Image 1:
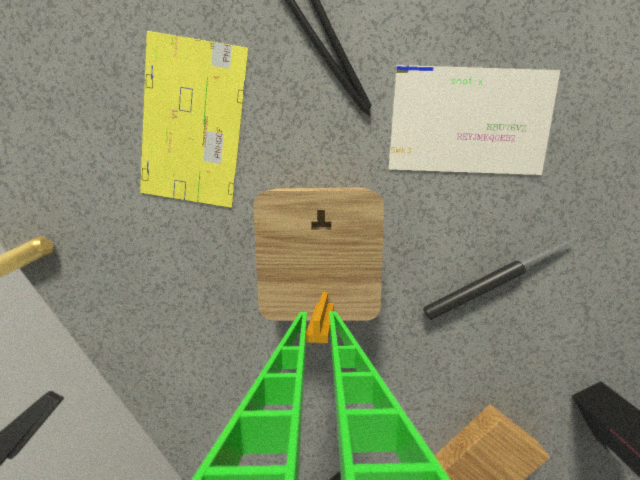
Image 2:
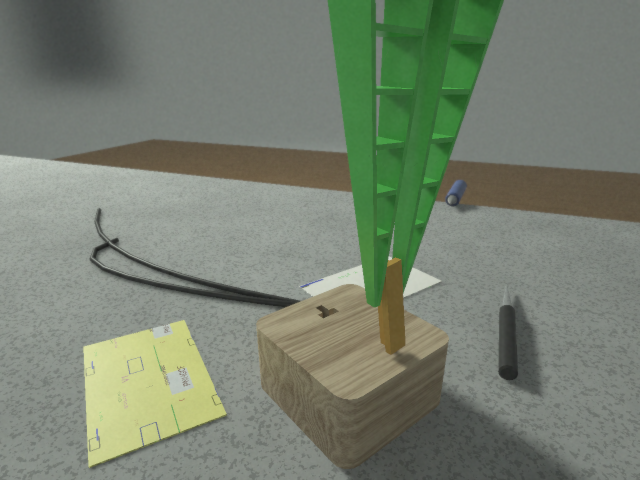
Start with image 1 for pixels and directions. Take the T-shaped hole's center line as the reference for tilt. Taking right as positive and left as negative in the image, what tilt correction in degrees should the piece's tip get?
-5°
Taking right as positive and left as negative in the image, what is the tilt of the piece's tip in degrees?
5°
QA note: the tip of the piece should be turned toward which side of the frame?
Left
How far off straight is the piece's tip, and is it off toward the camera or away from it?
4°, away from the camera
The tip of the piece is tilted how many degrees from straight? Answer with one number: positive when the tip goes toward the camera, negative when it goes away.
-4°
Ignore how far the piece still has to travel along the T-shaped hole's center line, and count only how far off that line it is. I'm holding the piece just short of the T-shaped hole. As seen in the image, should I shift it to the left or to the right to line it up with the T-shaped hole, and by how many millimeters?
To the left, 3.8 mm
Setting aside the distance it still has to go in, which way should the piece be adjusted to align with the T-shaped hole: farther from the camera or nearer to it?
Nearer
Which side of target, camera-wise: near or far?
Far.
